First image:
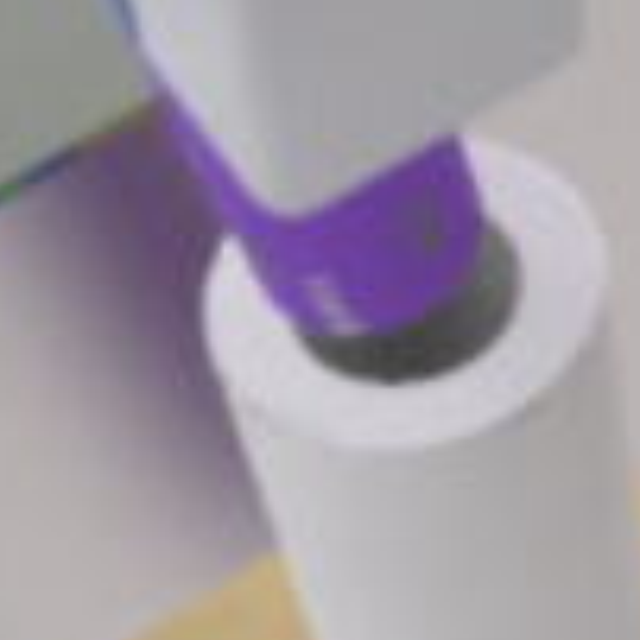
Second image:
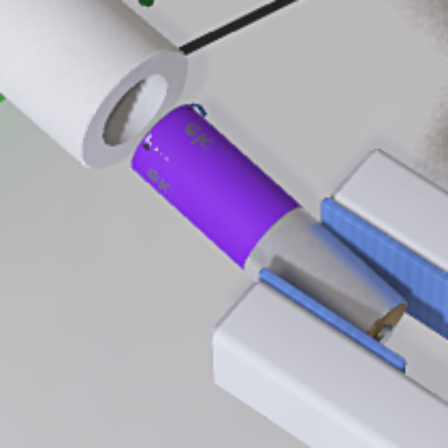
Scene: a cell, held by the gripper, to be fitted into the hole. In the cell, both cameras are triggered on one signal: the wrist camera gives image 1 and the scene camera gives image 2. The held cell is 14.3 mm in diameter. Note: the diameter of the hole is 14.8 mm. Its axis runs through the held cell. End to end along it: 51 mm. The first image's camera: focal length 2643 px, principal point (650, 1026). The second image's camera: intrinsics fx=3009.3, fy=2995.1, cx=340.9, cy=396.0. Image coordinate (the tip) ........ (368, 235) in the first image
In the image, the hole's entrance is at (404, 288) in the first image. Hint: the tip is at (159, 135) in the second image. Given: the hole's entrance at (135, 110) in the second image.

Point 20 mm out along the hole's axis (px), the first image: (342, 43)
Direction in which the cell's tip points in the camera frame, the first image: [0.17, 0.33, 0.93]
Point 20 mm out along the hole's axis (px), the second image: (219, 183)
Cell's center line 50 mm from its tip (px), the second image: (379, 334)
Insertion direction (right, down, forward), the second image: [-0.71, -0.63, 0.31]
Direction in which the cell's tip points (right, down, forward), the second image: [-0.72, -0.66, 0.19]
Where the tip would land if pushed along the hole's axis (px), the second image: (135, 114)
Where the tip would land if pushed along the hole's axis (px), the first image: (385, 300)

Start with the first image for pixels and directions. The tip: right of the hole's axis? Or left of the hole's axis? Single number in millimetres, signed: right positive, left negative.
-1.3

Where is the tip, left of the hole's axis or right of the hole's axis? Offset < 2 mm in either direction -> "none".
none

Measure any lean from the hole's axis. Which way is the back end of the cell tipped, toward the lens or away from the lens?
Toward the lens

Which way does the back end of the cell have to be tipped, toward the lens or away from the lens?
Away from the lens
